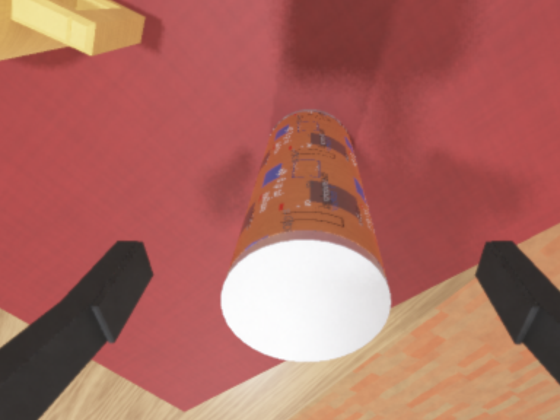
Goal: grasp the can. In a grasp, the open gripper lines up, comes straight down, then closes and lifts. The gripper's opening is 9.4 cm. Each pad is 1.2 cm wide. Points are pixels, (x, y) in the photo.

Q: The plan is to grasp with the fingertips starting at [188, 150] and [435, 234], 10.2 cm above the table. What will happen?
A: It slips out as the fingers close.
